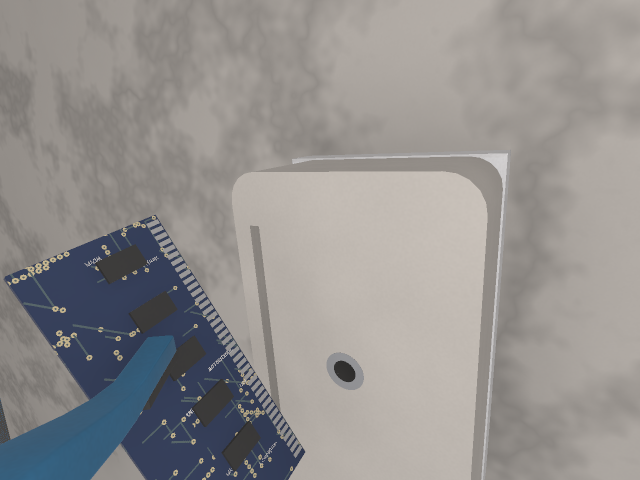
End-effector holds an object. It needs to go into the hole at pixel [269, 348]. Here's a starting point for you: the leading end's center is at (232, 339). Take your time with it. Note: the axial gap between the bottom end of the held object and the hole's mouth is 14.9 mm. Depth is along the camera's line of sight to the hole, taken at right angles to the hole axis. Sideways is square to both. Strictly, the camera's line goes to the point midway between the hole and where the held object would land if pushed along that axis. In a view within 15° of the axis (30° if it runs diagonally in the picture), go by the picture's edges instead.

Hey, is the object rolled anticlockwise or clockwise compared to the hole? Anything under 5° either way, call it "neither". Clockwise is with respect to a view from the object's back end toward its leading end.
Anticlockwise
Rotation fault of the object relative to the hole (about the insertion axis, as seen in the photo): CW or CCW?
CCW
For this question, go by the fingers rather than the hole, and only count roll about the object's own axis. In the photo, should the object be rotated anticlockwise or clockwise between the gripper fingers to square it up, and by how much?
It should be rotated 26° clockwise between the fingers.
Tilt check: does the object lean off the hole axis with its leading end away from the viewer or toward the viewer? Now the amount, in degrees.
5° toward
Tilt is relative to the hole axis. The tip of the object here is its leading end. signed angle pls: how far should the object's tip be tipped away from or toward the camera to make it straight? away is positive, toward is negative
+5°
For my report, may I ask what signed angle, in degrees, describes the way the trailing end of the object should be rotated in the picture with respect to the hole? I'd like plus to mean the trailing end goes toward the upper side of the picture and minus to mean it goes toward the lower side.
+5°
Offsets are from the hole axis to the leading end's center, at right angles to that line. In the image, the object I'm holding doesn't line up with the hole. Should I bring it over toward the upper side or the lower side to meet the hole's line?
lower
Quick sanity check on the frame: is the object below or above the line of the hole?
Above
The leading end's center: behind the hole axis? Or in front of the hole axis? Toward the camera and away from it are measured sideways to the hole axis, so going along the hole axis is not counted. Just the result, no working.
In front
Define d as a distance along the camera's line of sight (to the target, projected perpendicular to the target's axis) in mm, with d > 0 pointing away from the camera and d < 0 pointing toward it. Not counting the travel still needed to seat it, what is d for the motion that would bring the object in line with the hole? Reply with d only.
7.9
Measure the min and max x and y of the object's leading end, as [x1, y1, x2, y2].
[157, 220, 302, 446]
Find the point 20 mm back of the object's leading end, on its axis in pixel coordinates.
(178, 388)
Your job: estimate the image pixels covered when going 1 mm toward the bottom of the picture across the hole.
3.0
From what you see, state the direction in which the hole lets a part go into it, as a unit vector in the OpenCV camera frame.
[0.51, -0.28, 0.82]
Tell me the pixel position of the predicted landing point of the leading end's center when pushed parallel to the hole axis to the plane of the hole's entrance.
(265, 315)
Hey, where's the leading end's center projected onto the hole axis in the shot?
(238, 374)
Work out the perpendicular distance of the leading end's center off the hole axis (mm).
12.2
